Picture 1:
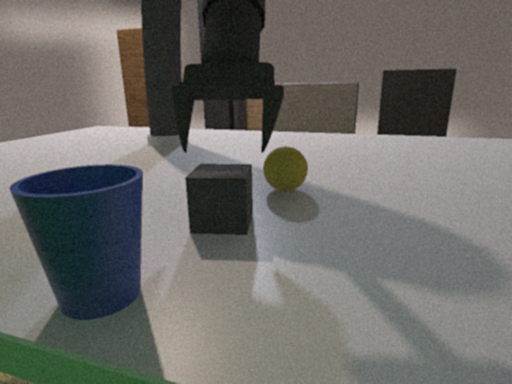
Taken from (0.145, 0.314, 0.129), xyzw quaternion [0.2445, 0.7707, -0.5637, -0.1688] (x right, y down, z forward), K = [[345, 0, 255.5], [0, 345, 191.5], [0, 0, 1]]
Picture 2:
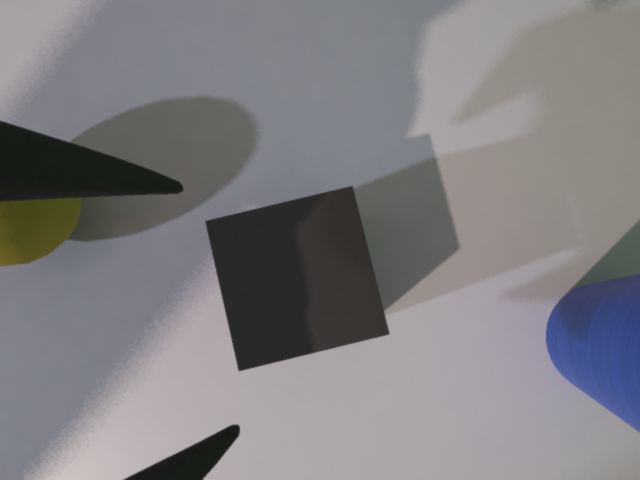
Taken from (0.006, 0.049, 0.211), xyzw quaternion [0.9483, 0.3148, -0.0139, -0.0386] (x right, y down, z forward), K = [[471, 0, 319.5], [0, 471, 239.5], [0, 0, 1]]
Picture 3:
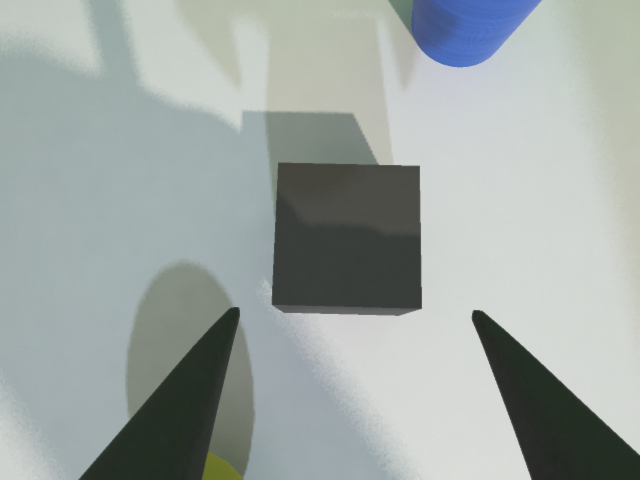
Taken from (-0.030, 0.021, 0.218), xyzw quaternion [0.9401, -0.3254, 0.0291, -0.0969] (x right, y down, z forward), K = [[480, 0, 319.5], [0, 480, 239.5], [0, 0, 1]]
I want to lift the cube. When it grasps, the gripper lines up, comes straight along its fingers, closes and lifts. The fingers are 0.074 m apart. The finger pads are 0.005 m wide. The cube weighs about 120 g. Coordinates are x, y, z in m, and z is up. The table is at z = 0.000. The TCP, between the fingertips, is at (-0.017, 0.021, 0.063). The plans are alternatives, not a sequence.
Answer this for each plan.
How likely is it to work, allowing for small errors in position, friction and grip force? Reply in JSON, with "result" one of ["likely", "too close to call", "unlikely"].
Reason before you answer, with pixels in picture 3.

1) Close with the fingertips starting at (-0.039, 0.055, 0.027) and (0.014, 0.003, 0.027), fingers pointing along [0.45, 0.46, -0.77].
Open fingertips: (252, 284) and (438, 303)
Their height above the table: 0.027 m
Way in: clear.
The fingers overlap it by 0.016 m from their tips.
Width at the pads: 0.051 m
Once gripped, the pads press on it head-on.
Weight: about 120 g
Center of mass: (344, 246)
The pads can hold that.
Answer: {"result": "likely"}

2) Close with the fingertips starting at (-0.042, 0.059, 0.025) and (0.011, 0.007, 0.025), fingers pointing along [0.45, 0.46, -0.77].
Open fingertips: (241, 282) and (425, 301)
Their height above the table: 0.025 m
Way in: clear.
The fingers overlap it by 0.017 m from their tips.
Width at the pads: 0.051 m
Once gripped, the pads press on it head-on.
Weight: about 120 g
Center of mass: (344, 246)
The pads can hold that.
Answer: {"result": "likely"}

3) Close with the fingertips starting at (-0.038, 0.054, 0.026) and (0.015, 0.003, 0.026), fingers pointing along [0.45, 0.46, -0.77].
Open fingertips: (256, 284) and (441, 303)
Their height above the table: 0.026 m
Way in: clear.
The fingers overlap it by 0.016 m from their tips.
Width at the pads: 0.051 m
Once gripped, the pads press on it head-on.
Weight: about 120 g
Center of mass: (344, 246)
The pads can hold that.
Answer: {"result": "likely"}
